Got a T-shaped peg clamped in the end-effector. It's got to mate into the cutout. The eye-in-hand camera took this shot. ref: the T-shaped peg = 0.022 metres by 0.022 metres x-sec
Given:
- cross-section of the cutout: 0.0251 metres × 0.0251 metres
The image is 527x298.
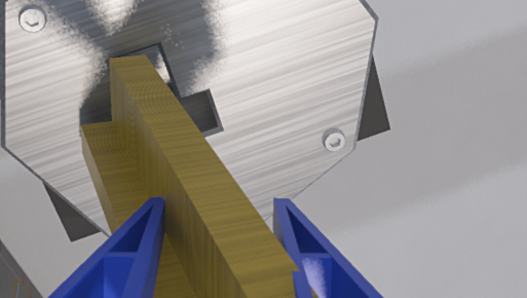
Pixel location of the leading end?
[128, 100]

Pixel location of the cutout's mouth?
[152, 101]

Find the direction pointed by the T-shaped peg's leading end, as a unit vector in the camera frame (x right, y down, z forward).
[-0.37, -0.31, 0.88]

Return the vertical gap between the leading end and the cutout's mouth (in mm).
2.5

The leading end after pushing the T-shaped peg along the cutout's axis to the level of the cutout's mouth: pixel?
[127, 95]

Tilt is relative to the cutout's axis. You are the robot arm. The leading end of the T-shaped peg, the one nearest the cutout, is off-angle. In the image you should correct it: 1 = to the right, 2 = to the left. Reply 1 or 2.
1

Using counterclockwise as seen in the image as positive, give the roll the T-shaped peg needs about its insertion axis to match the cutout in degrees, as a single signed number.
18

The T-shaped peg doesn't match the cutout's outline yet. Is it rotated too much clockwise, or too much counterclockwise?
It's rotated too much clockwise.

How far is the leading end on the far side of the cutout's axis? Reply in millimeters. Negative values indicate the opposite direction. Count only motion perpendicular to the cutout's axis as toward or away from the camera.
-2.2

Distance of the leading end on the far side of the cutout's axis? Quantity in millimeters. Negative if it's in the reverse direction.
-2.2

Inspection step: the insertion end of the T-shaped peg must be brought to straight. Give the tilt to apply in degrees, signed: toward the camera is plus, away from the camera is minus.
2°

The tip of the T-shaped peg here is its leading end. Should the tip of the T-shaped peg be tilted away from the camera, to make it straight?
No
